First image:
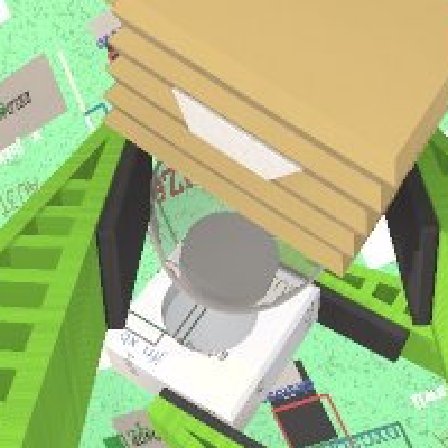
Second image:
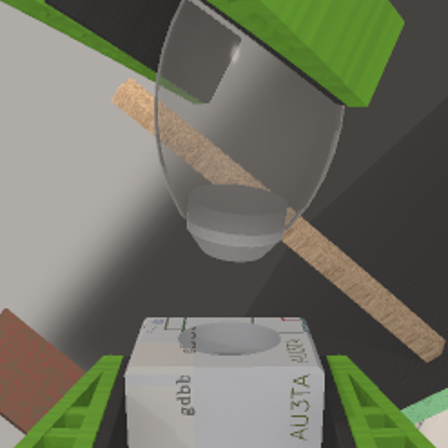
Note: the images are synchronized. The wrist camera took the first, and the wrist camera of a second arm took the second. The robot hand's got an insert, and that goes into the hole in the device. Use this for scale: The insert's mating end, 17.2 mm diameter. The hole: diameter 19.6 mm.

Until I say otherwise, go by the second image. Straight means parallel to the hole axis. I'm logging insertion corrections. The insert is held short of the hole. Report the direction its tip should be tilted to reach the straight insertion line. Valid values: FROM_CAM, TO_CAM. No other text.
TO_CAM
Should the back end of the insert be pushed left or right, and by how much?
Left, 6°
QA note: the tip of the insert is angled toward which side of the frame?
Left
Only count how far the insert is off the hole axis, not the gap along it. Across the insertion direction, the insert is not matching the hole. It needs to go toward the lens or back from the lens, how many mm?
Back from the lens, 3.9 mm.
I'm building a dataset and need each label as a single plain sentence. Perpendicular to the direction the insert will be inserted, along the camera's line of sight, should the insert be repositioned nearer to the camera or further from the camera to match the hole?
It should be repositioned further from the camera.
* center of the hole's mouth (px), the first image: (209, 308)
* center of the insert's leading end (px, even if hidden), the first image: (223, 276)
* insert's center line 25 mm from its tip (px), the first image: (246, 208)
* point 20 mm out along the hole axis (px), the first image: (203, 263)
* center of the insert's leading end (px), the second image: (232, 249)
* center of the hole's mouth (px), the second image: (229, 337)
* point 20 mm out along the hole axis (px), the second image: (229, 233)
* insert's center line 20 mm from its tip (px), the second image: (245, 139)
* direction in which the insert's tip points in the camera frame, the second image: [-0.10, 0.91, 0.39]
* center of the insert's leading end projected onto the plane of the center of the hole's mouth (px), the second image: (232, 344)
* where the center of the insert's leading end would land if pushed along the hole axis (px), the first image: (227, 316)
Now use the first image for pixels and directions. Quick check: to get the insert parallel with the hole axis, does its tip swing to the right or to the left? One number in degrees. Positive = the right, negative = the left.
11
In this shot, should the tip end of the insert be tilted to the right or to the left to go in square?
It should be tilted to the right.
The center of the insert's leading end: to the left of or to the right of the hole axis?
right
